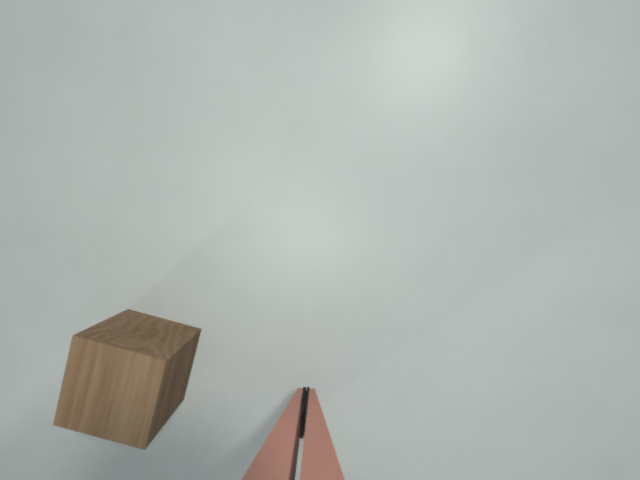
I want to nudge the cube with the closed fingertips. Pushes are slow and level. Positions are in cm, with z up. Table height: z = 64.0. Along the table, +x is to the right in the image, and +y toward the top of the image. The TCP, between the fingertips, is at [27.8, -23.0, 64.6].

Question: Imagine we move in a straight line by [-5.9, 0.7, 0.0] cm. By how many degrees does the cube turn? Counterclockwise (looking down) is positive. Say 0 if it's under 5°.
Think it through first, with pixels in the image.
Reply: The push goes from [305, 401] to [174, 384].
In the image, it goes mostly left.
The center of mass is at [135, 371]. Projected to the push's height, it's at [150, 359].
The push's line passes below the center of mass.
Pushing left, below the center of mass, turns it clockwise.
Answer: -6
